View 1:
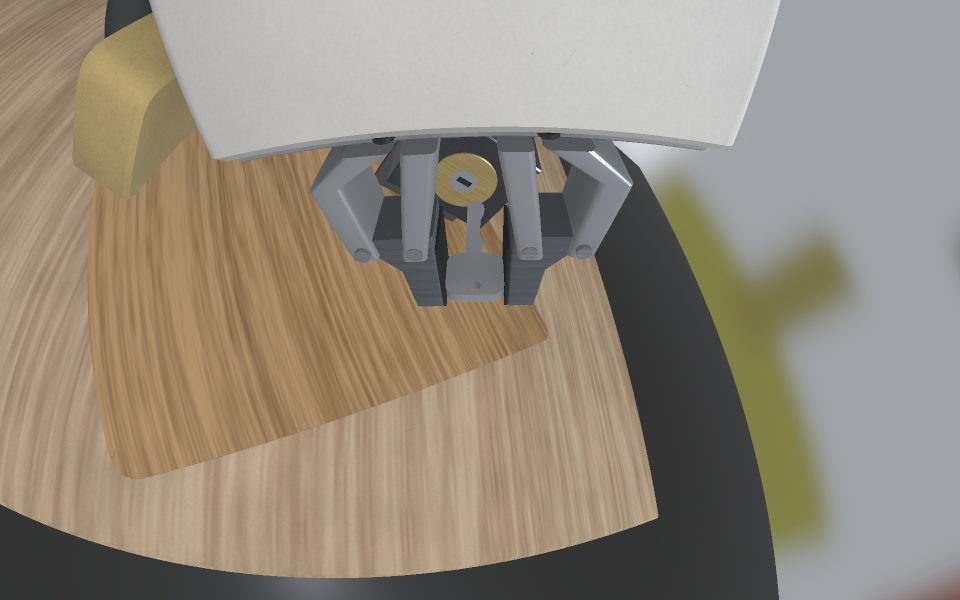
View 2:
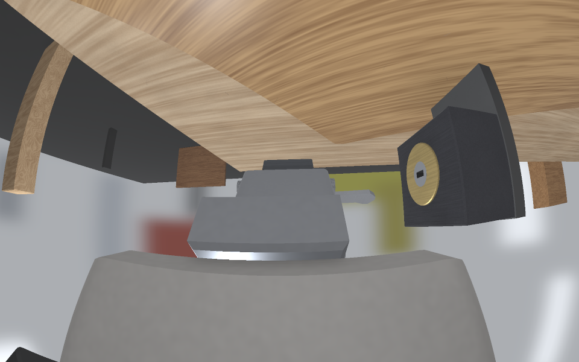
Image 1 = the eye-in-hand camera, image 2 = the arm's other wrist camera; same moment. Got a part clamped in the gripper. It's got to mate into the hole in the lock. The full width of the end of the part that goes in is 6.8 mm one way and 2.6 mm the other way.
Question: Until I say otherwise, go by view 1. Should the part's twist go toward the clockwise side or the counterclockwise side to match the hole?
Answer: clockwise

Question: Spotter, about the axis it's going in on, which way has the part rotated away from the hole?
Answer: Counterclockwise

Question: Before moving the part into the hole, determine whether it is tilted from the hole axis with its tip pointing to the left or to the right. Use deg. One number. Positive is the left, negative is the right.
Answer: -0.1

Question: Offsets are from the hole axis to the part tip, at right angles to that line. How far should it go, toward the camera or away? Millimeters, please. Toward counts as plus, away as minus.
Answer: -8 mm

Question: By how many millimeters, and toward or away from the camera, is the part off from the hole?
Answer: 8 mm toward the camera.

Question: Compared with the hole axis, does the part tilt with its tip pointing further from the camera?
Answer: yes

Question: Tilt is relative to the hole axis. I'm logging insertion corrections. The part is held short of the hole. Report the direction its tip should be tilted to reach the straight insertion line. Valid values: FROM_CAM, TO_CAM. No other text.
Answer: TO_CAM
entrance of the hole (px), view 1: (464, 181)
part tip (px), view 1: (476, 203)
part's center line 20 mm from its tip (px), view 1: (475, 235)
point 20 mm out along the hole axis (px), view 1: (462, 208)
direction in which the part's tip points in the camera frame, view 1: [0.00, -0.78, 0.63]
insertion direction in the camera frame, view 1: [0.00, -0.81, 0.59]
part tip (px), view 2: (374, 196)
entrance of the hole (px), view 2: (420, 174)
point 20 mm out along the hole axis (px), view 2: (385, 174)
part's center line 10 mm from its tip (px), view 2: (353, 197)
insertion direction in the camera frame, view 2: [1.00, -0.02, -0.02]
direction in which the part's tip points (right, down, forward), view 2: [1.00, -0.05, 0.01]
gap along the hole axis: 27 mm
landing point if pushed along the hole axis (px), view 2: (422, 194)
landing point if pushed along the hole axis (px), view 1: (476, 167)

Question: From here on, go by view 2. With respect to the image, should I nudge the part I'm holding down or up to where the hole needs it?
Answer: up

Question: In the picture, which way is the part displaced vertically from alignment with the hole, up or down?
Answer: Down

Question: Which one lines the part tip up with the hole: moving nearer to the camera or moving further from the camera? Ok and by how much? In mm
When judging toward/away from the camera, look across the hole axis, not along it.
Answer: further, 2 mm
